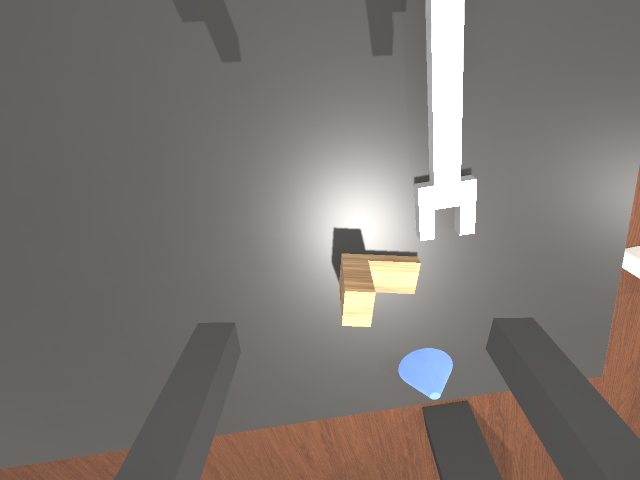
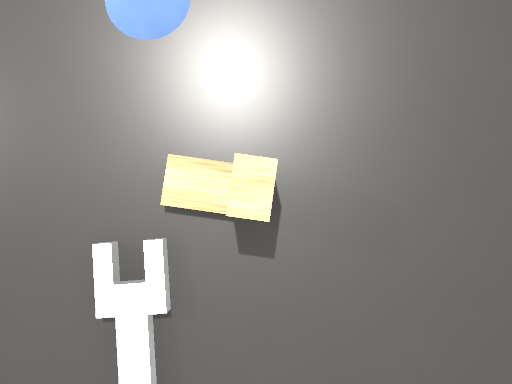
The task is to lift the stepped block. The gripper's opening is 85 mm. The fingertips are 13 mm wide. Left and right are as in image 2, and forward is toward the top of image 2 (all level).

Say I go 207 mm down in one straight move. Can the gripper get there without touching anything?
No.
